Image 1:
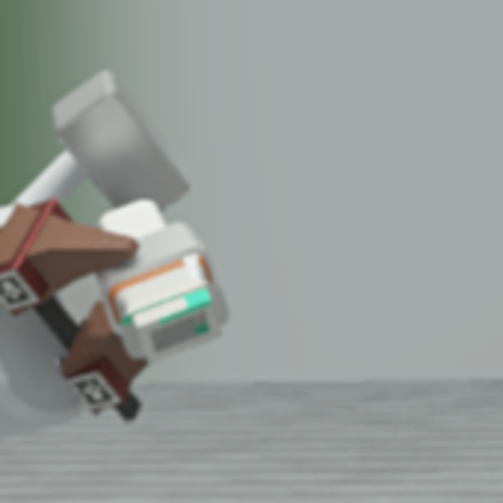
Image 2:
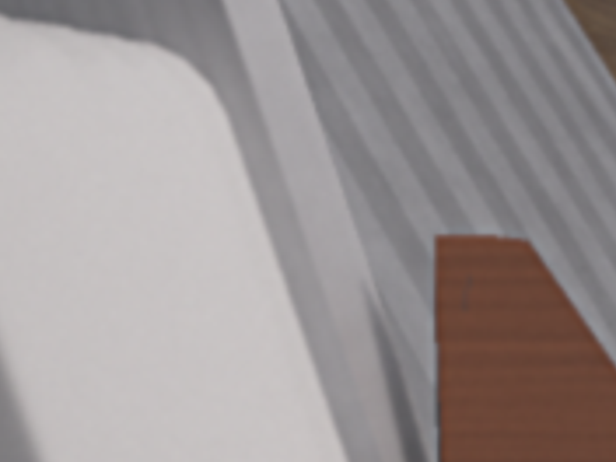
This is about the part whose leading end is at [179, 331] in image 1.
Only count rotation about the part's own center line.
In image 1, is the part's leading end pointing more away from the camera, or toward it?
toward
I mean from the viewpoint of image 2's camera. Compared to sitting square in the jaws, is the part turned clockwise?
no
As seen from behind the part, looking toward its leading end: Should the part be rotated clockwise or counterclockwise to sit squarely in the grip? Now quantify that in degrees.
18 deg clockwise
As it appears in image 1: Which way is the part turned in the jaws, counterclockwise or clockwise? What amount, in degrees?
18 deg clockwise
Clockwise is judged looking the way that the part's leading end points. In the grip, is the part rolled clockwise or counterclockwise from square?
counterclockwise
